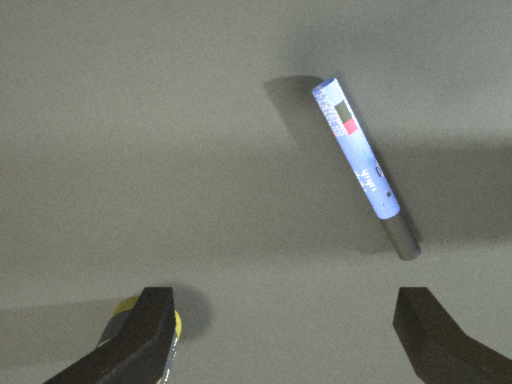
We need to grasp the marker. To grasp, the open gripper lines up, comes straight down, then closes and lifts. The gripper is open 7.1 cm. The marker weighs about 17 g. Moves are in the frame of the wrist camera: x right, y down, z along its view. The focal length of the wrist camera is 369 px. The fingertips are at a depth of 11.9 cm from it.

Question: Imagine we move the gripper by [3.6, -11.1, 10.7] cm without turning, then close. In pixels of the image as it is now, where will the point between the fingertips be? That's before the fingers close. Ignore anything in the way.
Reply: [329, 70]

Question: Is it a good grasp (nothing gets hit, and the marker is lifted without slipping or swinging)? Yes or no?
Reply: No
